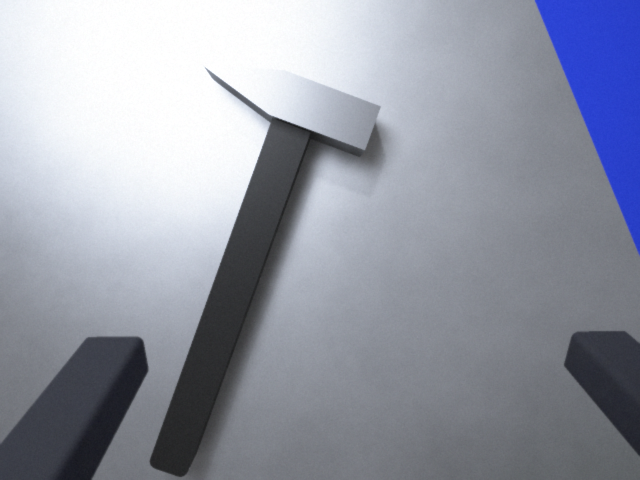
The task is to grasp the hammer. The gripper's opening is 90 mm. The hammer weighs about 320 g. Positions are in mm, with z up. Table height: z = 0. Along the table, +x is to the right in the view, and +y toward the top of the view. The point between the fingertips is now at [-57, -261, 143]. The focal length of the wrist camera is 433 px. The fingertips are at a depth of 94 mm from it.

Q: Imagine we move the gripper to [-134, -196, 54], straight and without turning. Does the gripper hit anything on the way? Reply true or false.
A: false

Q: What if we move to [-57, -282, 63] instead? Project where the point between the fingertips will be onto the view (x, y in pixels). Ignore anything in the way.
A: [336, 343]

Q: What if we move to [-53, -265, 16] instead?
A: [340, 282]

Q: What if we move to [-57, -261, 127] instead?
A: [351, 329]

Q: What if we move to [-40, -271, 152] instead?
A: [450, 411]

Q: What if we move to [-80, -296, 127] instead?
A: [262, 465]

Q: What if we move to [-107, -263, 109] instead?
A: [175, 323]
